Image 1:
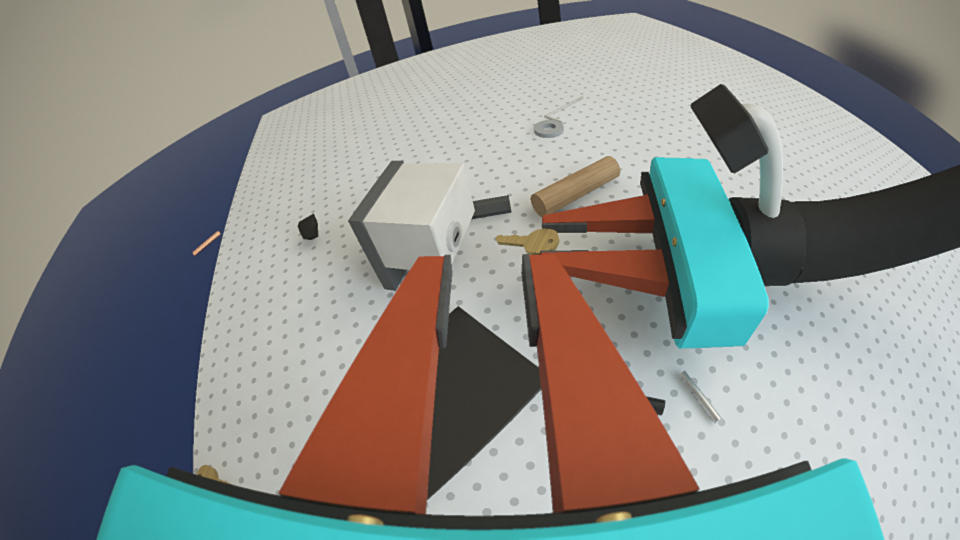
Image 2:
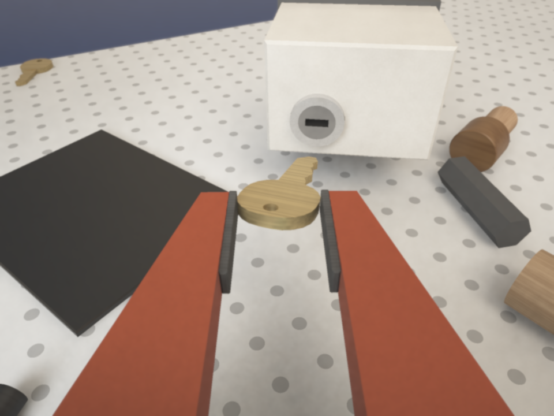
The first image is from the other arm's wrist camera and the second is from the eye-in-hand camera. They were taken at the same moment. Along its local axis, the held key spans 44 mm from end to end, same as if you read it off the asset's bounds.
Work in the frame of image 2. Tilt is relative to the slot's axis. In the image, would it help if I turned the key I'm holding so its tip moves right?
No
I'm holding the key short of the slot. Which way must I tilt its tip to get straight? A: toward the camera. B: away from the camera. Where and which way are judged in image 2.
A
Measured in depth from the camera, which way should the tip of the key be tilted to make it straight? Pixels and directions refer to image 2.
Toward the camera
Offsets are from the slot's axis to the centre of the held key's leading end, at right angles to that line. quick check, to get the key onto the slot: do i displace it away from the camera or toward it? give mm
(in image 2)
away from the camera, 1.5 mm
